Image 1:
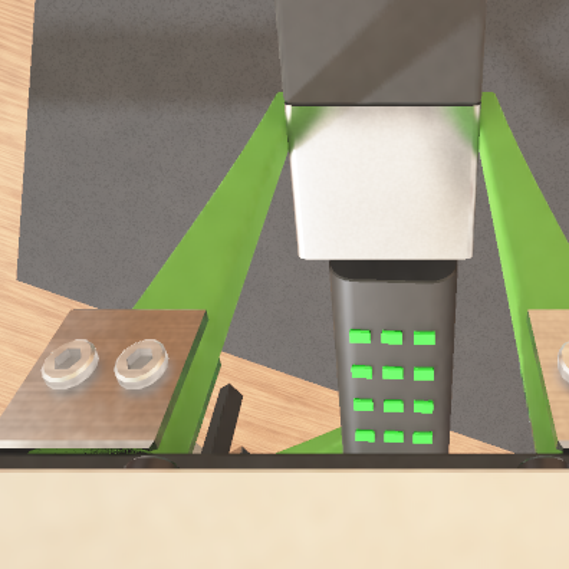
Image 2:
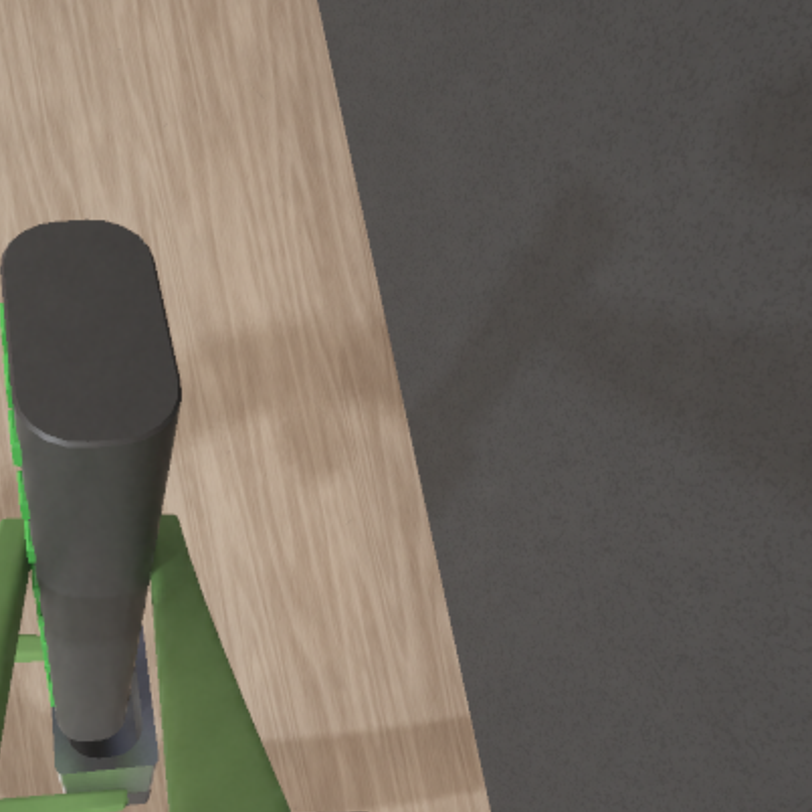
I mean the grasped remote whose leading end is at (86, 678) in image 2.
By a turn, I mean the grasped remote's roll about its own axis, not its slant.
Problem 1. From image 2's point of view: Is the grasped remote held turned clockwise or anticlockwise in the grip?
anticlockwise

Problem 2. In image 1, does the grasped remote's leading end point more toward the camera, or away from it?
toward
